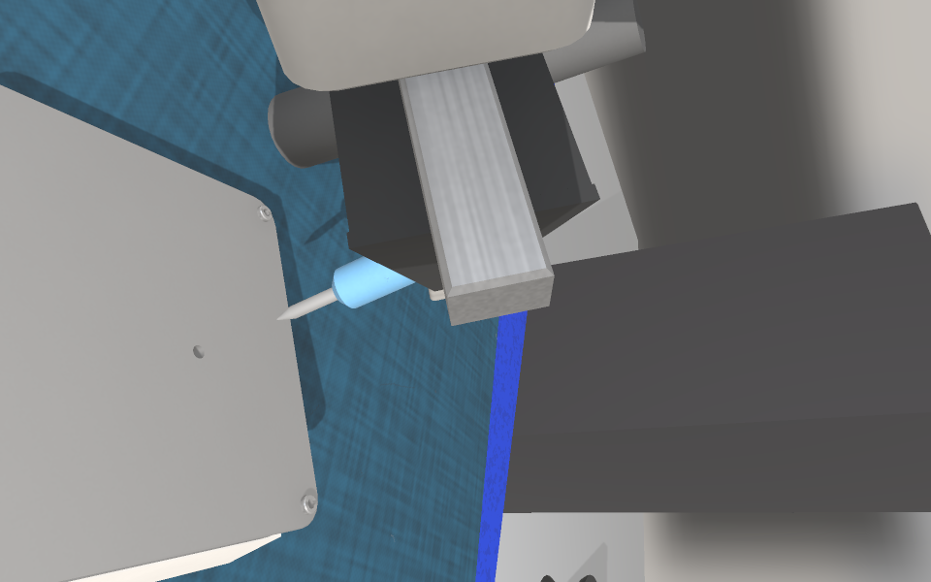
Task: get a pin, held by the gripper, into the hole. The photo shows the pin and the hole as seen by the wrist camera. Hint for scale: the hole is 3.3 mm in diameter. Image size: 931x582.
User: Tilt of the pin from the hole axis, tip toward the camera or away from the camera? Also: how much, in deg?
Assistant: toward, 3°

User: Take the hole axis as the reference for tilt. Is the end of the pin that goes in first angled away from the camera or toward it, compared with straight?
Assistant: toward

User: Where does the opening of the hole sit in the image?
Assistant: x=198, y=351

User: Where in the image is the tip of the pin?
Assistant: x=277, y=319

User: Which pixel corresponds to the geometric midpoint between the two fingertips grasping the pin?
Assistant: x=445, y=252

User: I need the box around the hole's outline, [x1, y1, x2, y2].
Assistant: [193, 345, 204, 358]

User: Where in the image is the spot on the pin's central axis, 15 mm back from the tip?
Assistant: x=331, y=295

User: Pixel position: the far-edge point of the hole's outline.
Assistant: x=203, y=349

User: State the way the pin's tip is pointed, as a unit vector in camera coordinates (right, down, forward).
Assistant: [-0.88, 0.37, 0.31]

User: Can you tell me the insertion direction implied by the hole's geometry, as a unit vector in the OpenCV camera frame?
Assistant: [-0.87, 0.33, 0.36]

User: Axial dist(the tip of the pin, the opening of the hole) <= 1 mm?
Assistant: no

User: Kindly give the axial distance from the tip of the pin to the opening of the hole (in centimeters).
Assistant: 2.47 cm

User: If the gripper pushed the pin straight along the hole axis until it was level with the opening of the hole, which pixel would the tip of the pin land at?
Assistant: x=198, y=352

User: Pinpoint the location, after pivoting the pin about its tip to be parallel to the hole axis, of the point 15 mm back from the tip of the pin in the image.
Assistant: x=330, y=297
